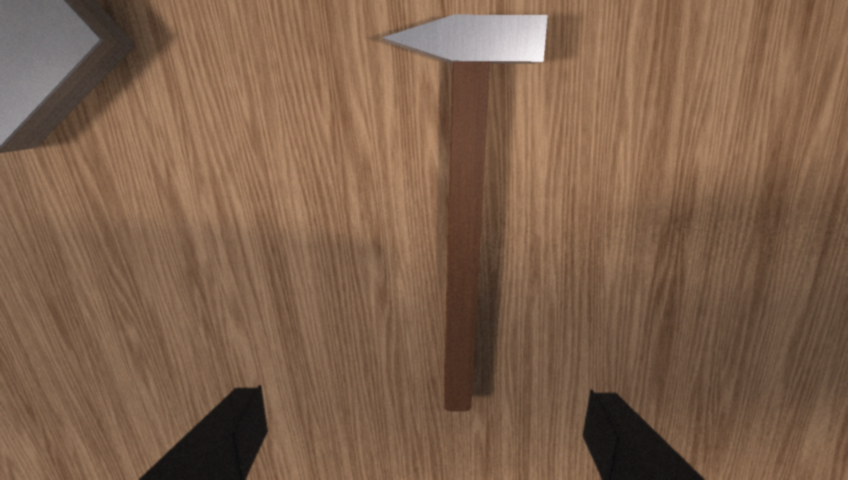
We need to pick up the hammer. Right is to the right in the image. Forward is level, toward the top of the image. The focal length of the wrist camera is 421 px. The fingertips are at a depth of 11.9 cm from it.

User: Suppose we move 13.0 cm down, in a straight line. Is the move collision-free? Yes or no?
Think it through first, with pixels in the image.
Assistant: Path of the gripper's tip: [425, 410] to [426, 249]
Height above the table: 14.8 cm to 1.8 cm
Nothing is in the way.
Answer: Yes

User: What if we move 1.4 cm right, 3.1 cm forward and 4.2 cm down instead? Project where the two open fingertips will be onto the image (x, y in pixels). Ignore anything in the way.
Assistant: [335, 251] and [593, 255]

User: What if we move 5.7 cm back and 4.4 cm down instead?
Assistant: [319, 443] and [532, 446]

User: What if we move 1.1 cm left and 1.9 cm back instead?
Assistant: [236, 458] and [541, 463]

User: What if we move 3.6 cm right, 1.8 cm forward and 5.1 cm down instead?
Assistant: [400, 275] and [639, 279]

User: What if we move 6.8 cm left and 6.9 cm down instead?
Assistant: [168, 296] and [375, 299]
